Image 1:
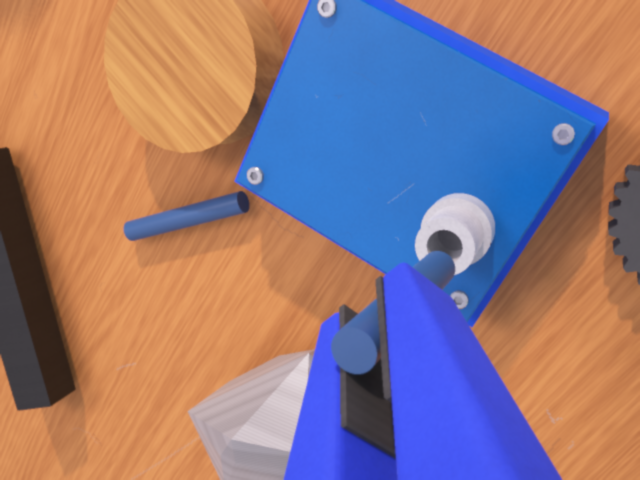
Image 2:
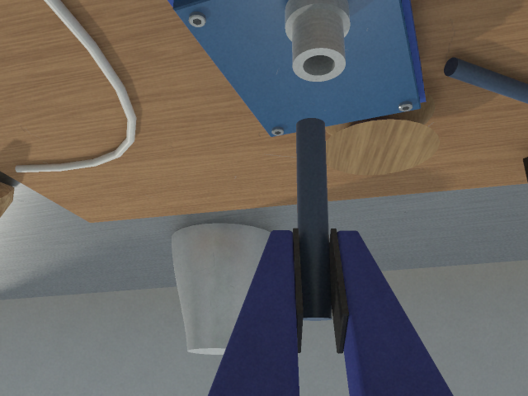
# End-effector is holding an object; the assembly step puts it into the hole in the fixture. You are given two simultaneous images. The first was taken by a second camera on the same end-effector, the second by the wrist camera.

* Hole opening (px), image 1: [444, 247]
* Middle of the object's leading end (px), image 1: [438, 267]
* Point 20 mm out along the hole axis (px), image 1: [425, 271]
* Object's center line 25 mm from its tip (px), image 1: [404, 301]
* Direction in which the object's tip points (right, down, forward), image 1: [0.41, -0.23, 0.88]
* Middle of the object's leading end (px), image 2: [310, 124]
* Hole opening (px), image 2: [318, 65]
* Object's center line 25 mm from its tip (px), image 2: [312, 213]
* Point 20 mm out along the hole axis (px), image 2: [321, 126]
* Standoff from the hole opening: 20.1 mm
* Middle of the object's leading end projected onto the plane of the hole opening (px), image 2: [308, 63]
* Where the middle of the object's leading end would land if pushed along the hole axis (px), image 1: [456, 243]

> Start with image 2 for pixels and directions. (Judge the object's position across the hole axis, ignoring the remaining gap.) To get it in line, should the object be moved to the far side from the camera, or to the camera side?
To the far side from the camera, 1.3 mm.

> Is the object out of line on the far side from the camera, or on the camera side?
On the camera side, 1.3 mm.

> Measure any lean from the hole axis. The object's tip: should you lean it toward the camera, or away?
away
